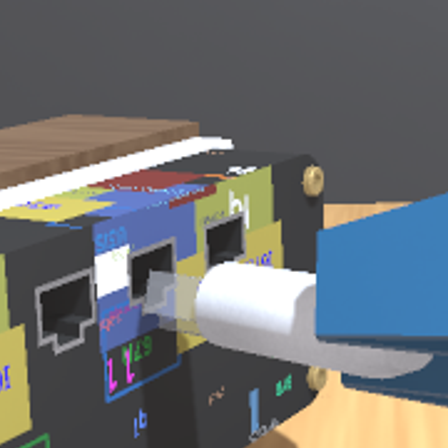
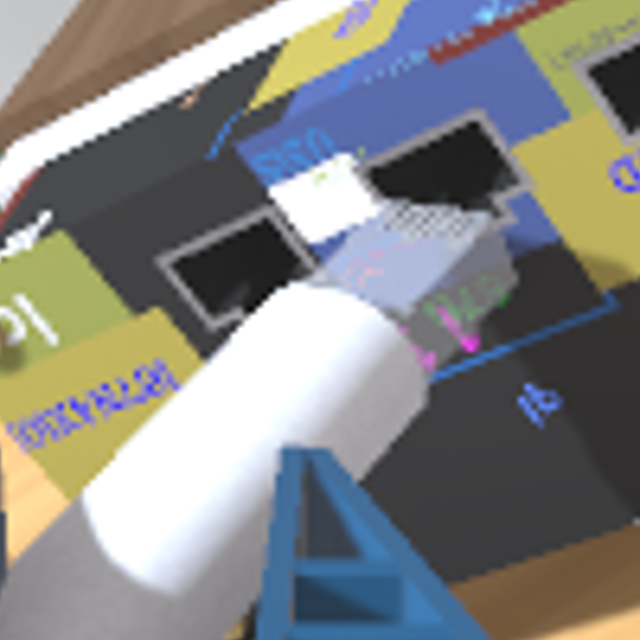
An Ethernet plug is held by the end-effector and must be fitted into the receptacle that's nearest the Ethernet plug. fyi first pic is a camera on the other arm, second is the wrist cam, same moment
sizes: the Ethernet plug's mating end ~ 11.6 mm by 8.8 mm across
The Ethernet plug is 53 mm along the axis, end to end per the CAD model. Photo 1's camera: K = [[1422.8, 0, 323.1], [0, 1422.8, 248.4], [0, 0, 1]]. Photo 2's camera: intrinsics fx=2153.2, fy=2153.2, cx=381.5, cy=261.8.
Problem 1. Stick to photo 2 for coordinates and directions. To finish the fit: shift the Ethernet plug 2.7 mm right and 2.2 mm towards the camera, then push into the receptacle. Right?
Not yet. That move goes the wrong way. Swing the Ethernet plug's rear end 16° right and 14° towards the camera, pivoting on its tip. Twist it 18° counterclockwise, as seen from its rear end. Move the Ethernet plug 2.7 mm left and 2.2 mm towards the camera. Then guide it straight in.
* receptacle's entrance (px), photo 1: (152, 271)
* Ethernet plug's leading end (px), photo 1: (175, 294)
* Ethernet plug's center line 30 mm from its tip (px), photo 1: (296, 316)
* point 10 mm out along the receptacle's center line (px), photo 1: (205, 277)
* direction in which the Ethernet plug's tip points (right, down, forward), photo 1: [-0.66, -0.08, 0.74]
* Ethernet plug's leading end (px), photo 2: (452, 237)
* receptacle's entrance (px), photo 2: (442, 177)
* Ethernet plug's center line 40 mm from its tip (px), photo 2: (156, 560)
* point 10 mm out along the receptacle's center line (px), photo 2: (413, 244)
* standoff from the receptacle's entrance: 4.3 mm
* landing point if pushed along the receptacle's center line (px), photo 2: (463, 208)
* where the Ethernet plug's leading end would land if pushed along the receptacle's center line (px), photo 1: (153, 292)
